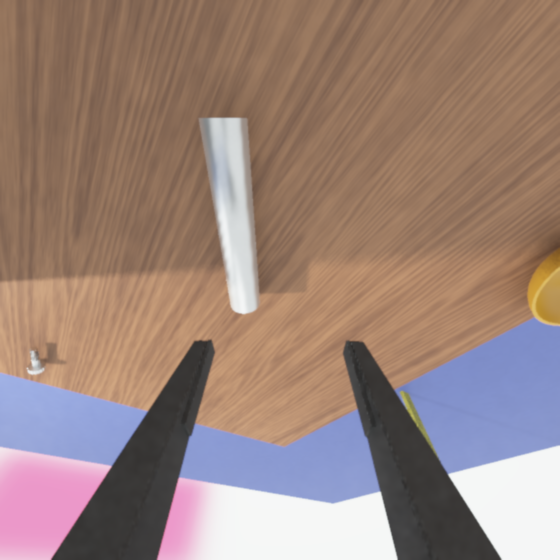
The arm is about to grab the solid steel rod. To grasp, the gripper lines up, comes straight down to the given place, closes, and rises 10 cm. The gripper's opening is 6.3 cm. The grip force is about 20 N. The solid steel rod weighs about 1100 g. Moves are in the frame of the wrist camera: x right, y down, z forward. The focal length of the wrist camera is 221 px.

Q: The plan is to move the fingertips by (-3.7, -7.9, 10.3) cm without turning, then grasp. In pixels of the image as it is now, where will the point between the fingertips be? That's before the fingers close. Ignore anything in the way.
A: (240, 230)

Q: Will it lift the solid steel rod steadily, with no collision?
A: Yes
